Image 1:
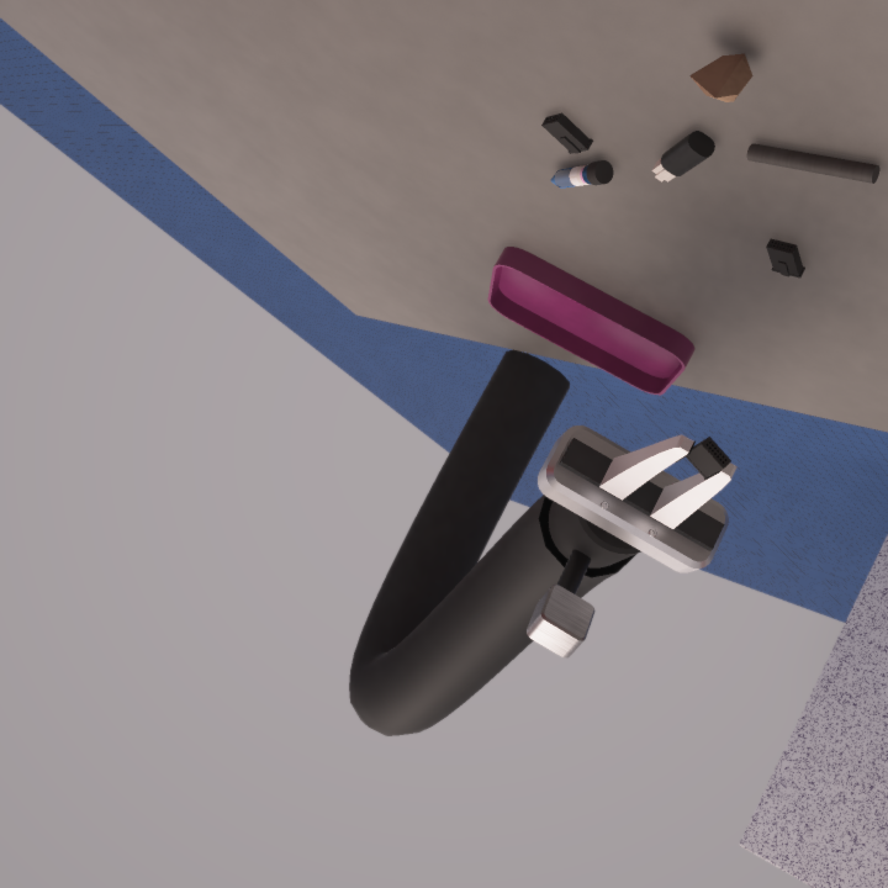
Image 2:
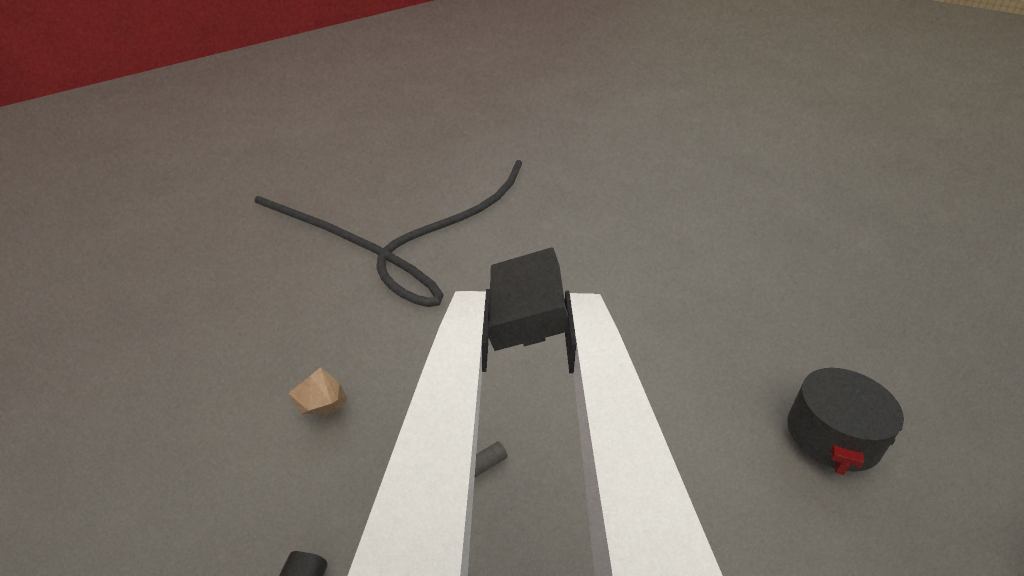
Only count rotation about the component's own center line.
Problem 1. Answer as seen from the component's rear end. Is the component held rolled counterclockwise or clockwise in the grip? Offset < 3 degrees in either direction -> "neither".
counterclockwise

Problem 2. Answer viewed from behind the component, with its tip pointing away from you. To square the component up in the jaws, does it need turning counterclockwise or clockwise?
clockwise

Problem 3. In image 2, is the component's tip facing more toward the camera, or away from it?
away
